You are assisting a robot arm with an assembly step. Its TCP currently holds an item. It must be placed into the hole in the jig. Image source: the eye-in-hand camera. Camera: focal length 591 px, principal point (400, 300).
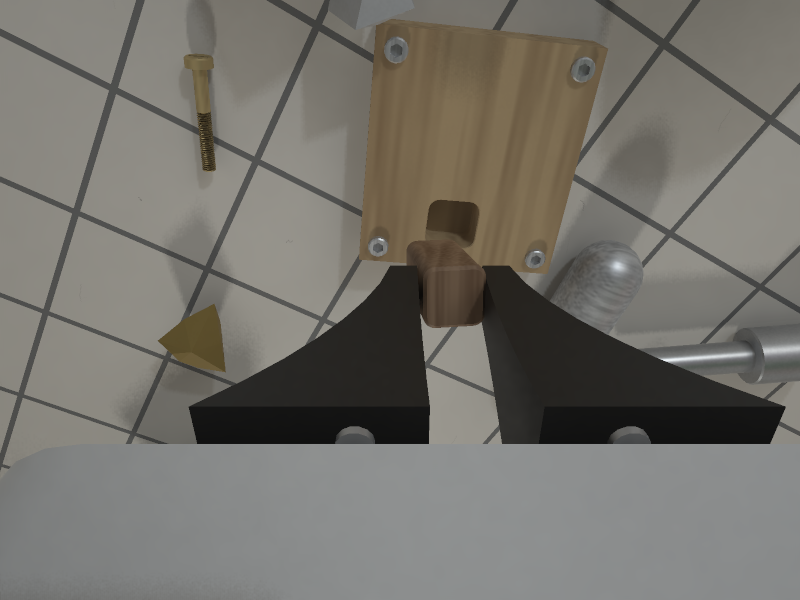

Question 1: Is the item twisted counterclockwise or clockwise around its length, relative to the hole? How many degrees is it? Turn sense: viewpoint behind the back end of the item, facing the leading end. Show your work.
Across its leading end, its midline runs from (409, 266) to (455, 264)
Matched to the hole, that would run from (409, 264) to (455, 266)
So it's rolled about 6° counterclockwise
Answer: Counterclockwise, 6 degrees

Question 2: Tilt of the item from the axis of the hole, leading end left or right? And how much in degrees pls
Left, 8 degrees

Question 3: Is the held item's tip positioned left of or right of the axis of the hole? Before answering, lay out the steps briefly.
Leading end at (432, 265), hole at (451, 224)
Gap along the axis ≈ 22.7 mm
Pushed straight in, it lands at (426, 228)
Its miss has a component of 25.6 px left
Scale that way ≈ 3.35 px/mm
Offset = 25.6 / 3.35 = 7.6 mm
Answer: Left

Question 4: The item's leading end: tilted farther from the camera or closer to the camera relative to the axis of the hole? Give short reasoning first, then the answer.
Leading end at (432, 265)
30 mm back along its center line: (454, 297)
If it were straight, that would be at (442, 329)
The difference has a component of 26.2 px closer to the camera
At about 3.73 px/mm, that's 26.2 / 3.73 = 7.0 mm
Its back end leans asin(7.0 / 30) = 13° that way, so its leading end points farther from the camera
Answer: Farther
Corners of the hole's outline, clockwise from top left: (430, 199), (481, 203), (472, 249), (423, 245)
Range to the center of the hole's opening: 17.9 cm
